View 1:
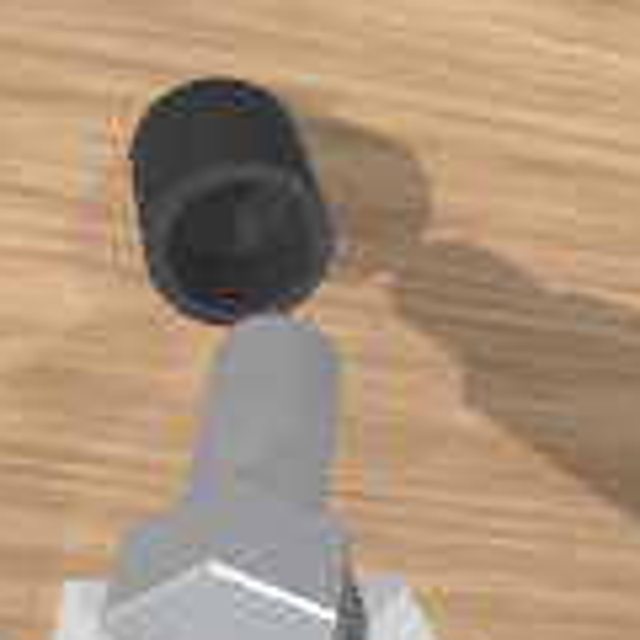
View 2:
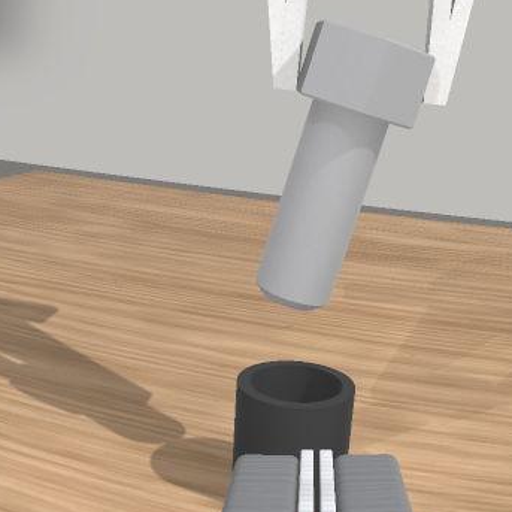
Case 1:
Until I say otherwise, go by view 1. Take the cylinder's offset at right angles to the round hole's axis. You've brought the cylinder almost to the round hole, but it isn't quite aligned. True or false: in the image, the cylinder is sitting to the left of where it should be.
False
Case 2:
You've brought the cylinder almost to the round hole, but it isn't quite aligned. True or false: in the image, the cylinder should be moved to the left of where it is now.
True
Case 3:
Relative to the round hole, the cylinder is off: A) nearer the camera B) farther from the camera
B
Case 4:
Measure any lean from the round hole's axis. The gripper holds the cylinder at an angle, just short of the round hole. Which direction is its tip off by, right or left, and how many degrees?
Right, 13 degrees
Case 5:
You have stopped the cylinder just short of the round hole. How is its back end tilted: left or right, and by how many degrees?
Left, 13°
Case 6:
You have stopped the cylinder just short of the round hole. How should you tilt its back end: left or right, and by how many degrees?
Right, 13°
